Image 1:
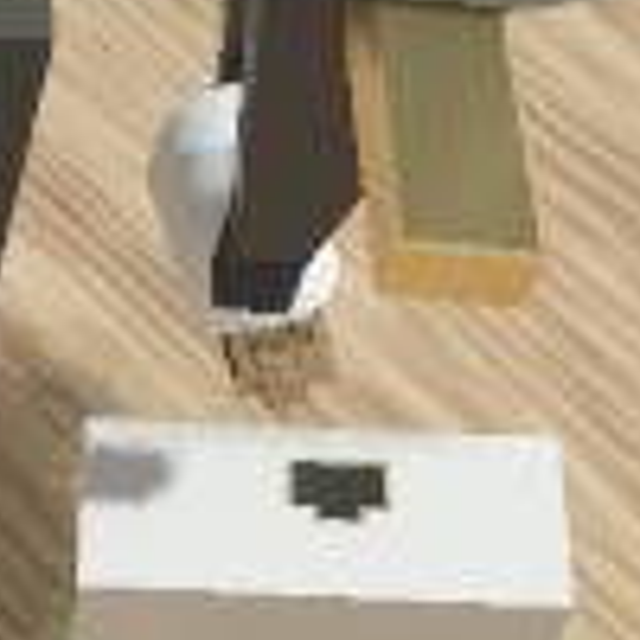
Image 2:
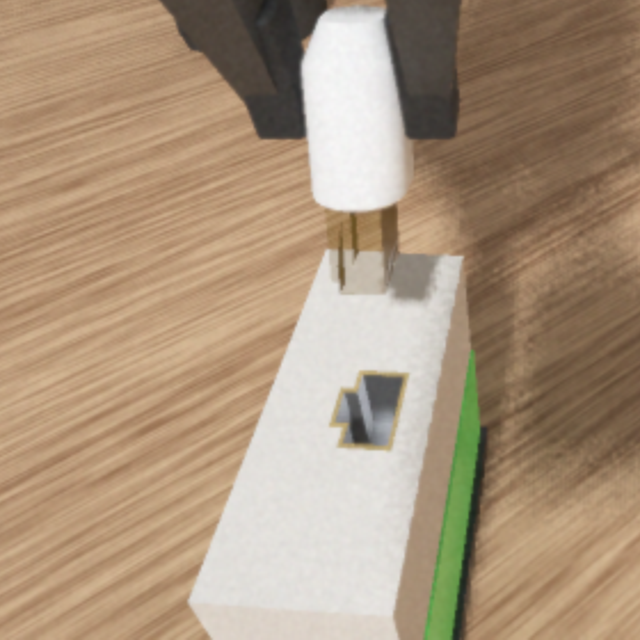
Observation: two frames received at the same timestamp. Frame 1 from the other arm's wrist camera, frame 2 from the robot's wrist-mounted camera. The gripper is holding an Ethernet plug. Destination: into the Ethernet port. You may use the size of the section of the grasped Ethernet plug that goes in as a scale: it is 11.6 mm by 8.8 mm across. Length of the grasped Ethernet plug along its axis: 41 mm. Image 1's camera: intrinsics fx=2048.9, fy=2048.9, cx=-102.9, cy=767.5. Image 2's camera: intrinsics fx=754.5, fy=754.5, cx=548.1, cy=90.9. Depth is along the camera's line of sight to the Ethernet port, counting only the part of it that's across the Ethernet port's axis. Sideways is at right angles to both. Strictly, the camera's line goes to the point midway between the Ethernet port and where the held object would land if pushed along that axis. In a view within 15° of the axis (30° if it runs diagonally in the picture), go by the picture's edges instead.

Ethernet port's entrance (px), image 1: (338, 484)
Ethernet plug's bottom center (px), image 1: (285, 370)
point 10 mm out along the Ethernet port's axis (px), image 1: (349, 434)
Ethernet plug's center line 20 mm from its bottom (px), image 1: (253, 255)
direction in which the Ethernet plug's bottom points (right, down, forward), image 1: [0.33, 0.50, 0.80]
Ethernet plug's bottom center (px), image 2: (371, 274)
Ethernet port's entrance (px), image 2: (374, 408)
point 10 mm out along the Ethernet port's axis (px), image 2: (366, 371)
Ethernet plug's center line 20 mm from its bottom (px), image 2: (363, 154)
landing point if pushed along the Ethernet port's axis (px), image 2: (387, 358)
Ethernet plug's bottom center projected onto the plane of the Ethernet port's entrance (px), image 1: (265, 482)
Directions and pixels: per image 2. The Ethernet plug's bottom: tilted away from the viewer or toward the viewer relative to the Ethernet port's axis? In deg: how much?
toward, 16°
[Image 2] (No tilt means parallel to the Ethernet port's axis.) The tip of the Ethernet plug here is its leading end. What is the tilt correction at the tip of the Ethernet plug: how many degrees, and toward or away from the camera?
16° away from the camera
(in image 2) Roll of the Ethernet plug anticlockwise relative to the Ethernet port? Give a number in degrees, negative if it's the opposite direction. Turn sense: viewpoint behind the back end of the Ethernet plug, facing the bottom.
3
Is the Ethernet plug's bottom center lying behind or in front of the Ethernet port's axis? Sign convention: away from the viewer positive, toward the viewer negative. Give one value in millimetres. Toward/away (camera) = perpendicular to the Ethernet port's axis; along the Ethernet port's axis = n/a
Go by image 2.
9
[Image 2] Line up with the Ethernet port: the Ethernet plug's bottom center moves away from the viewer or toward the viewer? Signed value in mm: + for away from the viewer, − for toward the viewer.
-9
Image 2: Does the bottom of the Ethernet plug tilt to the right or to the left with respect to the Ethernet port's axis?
left
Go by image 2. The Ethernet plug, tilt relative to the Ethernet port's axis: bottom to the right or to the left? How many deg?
left, 6°
